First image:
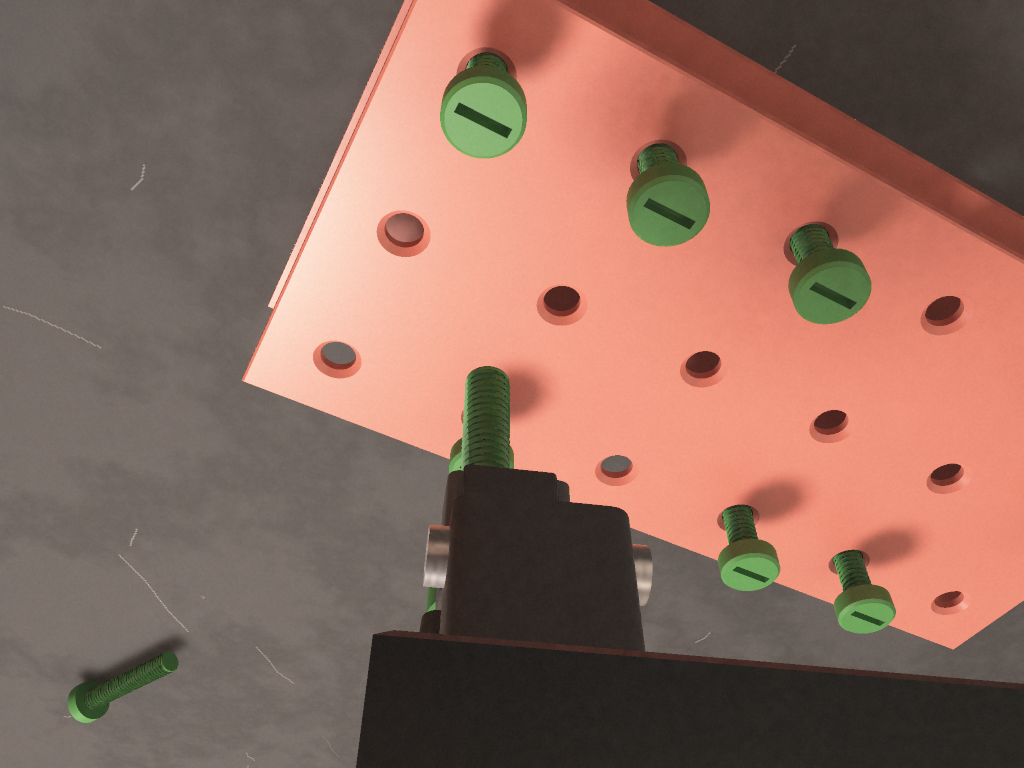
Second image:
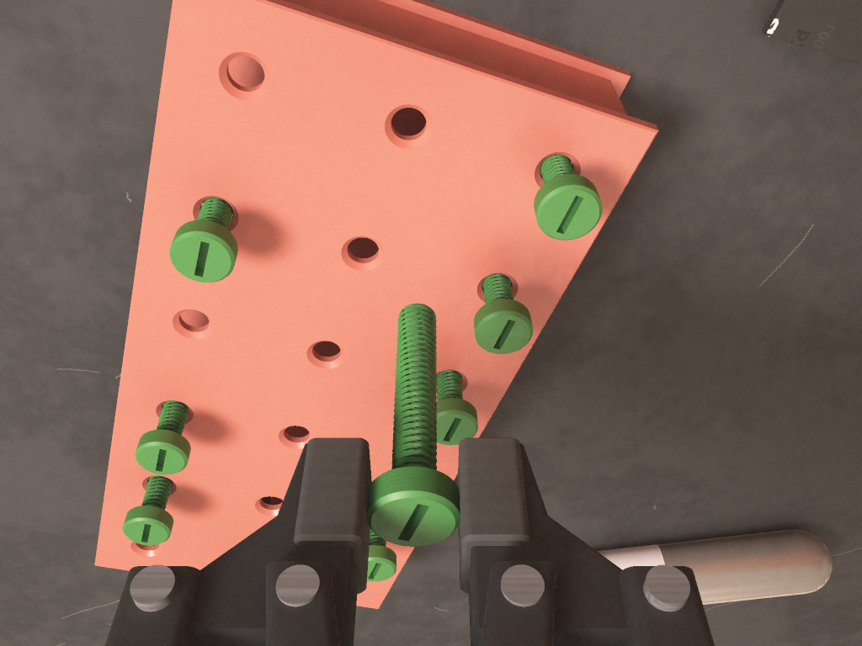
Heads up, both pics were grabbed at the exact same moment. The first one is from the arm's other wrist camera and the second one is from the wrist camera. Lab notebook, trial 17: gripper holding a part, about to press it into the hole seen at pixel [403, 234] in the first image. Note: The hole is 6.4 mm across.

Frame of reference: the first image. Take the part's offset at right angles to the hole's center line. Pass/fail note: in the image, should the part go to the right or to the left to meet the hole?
To the left
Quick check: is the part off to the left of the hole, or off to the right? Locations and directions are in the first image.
It's off to the right.
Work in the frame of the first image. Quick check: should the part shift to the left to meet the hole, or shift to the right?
It should shift to the left.
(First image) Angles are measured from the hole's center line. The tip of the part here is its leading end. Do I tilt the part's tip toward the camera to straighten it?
No.
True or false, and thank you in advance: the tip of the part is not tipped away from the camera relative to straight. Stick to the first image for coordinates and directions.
True
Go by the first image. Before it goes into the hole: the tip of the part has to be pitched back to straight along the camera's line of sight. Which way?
Away from the lens
